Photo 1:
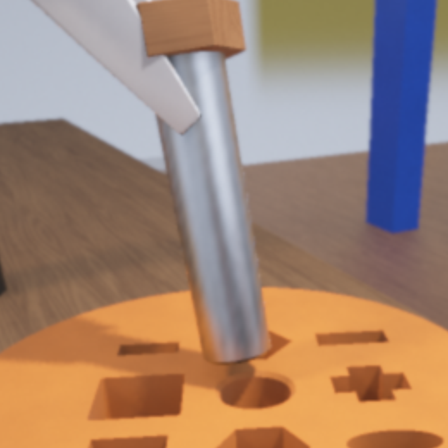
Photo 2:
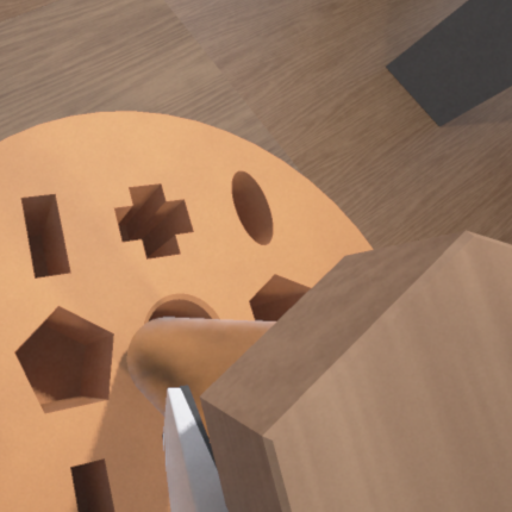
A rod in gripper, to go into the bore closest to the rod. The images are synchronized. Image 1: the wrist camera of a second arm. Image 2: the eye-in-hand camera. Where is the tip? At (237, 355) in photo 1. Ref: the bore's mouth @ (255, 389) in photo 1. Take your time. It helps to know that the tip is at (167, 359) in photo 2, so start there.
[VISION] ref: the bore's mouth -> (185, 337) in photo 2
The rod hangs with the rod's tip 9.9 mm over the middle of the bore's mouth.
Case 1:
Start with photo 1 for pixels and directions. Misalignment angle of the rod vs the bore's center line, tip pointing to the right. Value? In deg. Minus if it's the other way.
7
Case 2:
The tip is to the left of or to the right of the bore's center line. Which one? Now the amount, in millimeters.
Left, 6.8 mm
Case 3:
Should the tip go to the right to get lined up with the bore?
Yes
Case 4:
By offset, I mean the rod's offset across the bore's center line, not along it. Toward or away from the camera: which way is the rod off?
Away from the camera
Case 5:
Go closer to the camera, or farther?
Closer.
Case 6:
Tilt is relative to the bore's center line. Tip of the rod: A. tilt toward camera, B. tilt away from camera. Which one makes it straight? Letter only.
B
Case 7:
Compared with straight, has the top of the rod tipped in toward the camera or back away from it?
It has tipped 11 degrees back away from the camera.
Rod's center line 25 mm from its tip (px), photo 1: (227, 299)
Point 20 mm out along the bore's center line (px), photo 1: (253, 346)
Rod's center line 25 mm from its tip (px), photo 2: (185, 367)
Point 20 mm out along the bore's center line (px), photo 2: (208, 331)
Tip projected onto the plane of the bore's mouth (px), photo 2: (158, 360)
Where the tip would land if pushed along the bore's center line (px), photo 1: (239, 375)
